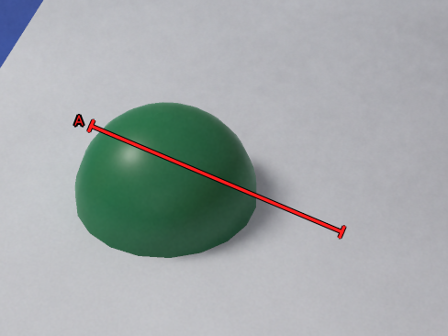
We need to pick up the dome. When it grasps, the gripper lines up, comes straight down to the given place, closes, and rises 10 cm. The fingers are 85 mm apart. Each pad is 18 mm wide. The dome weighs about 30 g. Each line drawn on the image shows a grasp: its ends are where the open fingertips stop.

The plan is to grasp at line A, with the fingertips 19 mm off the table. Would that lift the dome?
No
